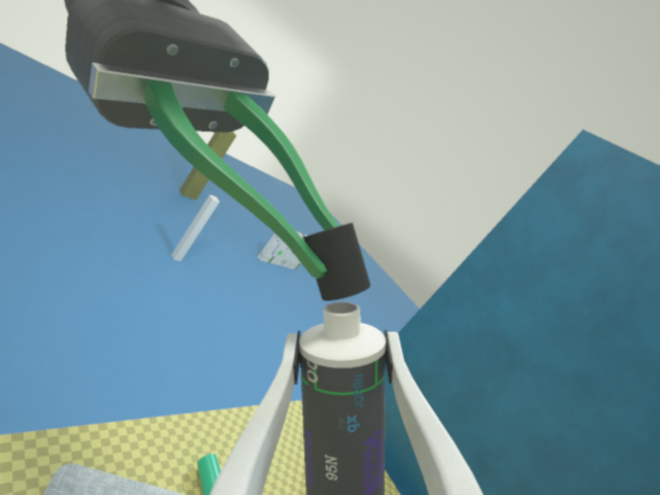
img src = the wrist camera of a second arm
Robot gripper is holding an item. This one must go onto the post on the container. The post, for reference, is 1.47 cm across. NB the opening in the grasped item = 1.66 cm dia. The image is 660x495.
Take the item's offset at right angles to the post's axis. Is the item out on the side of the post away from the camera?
Yes
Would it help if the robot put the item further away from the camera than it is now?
No
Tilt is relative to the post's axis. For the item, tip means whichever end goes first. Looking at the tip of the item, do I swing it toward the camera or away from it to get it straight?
Away
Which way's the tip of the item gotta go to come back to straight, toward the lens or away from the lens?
Away
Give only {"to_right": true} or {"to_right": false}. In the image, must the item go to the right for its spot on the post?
{"to_right": false}
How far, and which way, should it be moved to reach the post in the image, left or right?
2.0 mm left
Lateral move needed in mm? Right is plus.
-2.0 mm
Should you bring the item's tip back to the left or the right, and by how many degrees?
The left, 15°
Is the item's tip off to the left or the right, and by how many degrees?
The right, 15°
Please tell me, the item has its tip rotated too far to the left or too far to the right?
Too far to the right.
